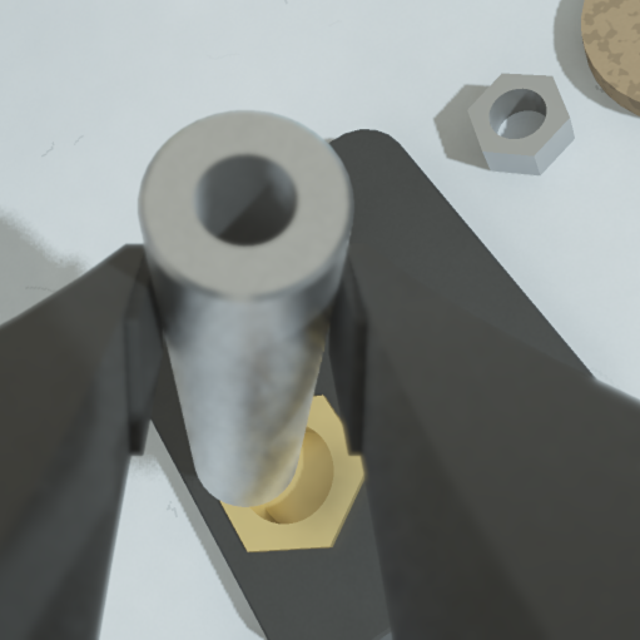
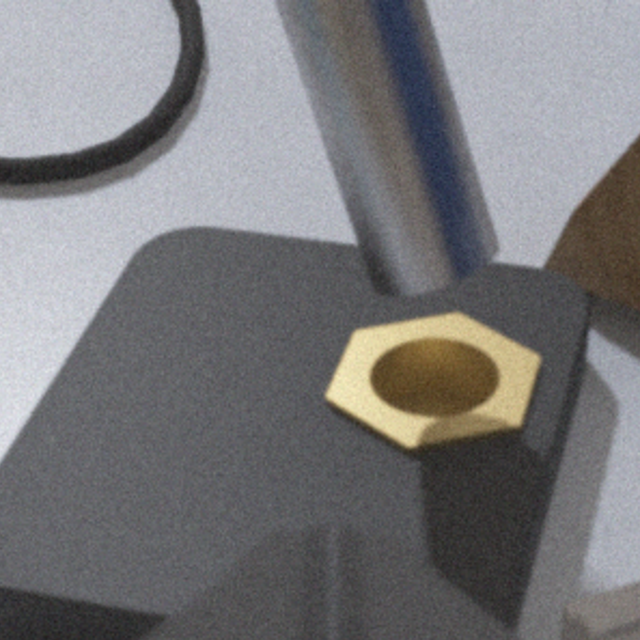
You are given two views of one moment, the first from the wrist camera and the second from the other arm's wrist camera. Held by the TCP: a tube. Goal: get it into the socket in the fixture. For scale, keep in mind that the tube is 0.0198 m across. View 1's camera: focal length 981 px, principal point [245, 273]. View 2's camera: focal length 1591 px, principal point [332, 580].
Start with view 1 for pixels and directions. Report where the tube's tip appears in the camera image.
[245, 454]

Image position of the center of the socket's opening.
[285, 472]

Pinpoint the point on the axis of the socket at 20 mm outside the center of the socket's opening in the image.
[247, 455]

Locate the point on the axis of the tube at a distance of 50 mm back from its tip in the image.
[245, 375]

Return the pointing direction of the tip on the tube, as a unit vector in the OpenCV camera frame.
[0.00, 0.39, 0.92]

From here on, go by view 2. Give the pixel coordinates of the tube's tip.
[435, 267]

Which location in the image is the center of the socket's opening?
[434, 376]

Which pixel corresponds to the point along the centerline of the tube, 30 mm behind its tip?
[372, 70]

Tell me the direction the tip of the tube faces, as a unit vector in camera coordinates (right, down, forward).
[0.33, 0.83, 0.45]

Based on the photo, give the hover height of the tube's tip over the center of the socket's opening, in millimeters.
20.4 mm

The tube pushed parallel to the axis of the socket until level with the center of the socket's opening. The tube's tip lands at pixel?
[434, 377]

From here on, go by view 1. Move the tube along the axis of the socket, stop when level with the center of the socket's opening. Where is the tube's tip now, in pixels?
[285, 471]

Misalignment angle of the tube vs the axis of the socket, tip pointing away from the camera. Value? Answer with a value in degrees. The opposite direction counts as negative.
20

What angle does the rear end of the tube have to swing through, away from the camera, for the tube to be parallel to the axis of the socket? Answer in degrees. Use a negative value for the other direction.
20

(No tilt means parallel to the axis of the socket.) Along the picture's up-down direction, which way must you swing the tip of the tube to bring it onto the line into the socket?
Upward

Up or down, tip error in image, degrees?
Down 12°
